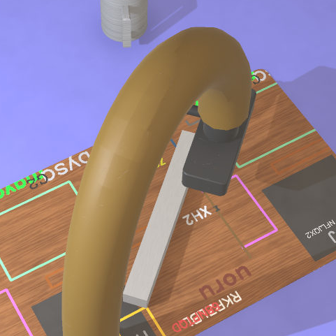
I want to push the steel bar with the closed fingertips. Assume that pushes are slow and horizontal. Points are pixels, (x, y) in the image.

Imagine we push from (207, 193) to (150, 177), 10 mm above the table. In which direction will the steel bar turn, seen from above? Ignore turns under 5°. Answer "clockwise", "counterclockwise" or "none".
counterclockwise
